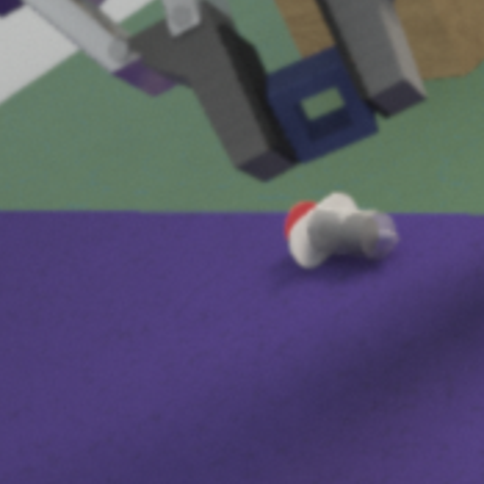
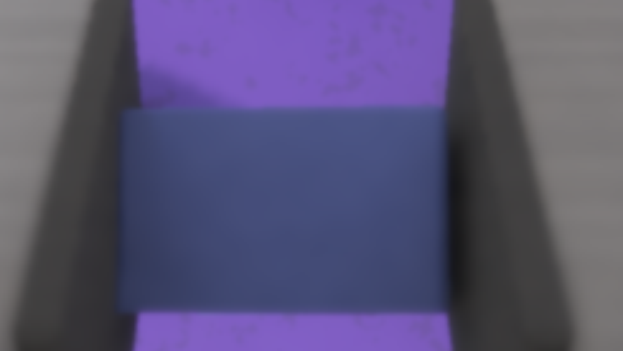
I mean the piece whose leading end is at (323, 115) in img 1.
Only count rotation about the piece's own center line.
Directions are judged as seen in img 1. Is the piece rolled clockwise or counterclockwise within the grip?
Clockwise
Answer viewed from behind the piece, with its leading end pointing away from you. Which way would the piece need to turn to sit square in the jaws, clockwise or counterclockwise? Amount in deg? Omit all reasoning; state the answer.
Clockwise, 4.8 deg
